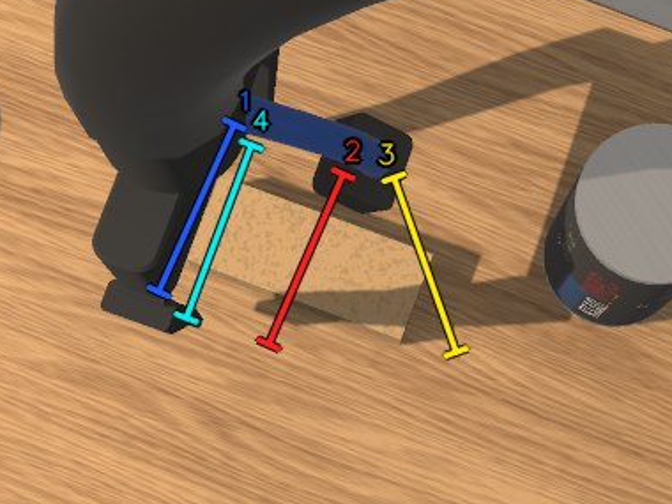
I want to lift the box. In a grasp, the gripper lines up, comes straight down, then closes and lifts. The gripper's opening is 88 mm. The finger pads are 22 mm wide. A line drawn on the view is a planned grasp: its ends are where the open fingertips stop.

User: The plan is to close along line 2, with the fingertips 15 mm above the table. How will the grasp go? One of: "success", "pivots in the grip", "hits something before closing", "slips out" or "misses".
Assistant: success
